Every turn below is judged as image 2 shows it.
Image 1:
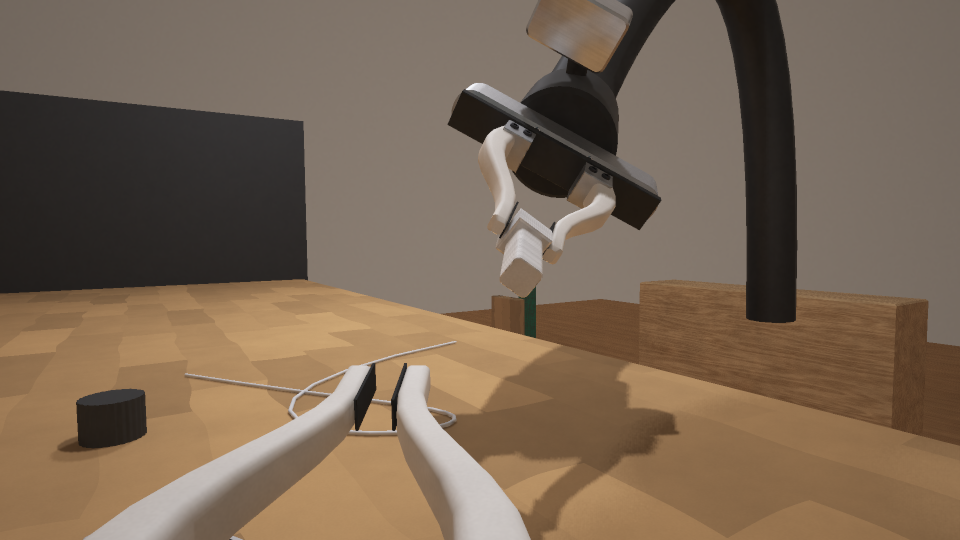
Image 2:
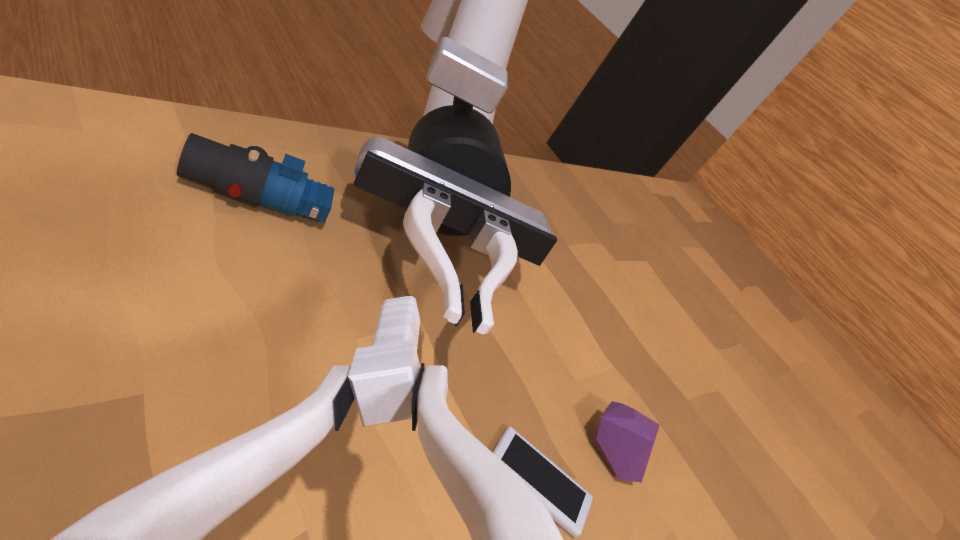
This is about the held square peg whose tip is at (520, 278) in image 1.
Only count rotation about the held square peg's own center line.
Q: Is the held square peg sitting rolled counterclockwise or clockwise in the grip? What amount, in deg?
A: counterclockwise, 9 degrees
